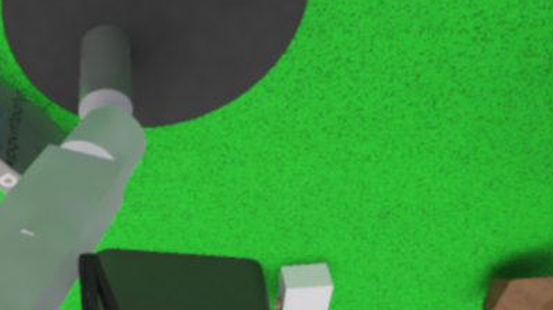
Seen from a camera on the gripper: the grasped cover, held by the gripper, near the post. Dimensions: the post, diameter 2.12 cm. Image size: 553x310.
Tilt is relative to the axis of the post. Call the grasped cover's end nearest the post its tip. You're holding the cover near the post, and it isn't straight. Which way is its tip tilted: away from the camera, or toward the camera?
away
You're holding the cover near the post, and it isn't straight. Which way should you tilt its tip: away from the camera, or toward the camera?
toward
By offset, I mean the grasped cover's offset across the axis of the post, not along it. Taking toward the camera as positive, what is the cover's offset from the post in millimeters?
5.1 mm
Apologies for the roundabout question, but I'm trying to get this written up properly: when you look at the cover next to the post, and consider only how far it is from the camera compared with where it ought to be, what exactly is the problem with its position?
It's too close to the camera
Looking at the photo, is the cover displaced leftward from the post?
No
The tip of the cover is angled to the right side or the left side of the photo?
It is angled to the right side.
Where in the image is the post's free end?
[105, 111]
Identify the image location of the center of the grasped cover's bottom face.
[112, 138]
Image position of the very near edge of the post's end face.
[105, 89]
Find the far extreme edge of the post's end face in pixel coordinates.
[105, 131]
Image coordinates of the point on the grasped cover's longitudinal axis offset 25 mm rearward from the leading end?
[85, 174]
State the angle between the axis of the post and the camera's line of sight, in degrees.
40
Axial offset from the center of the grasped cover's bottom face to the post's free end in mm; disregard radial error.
21.5 mm
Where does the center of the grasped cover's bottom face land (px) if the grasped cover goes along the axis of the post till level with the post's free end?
[111, 100]
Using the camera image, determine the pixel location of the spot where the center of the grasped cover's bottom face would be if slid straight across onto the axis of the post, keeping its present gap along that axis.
[105, 148]
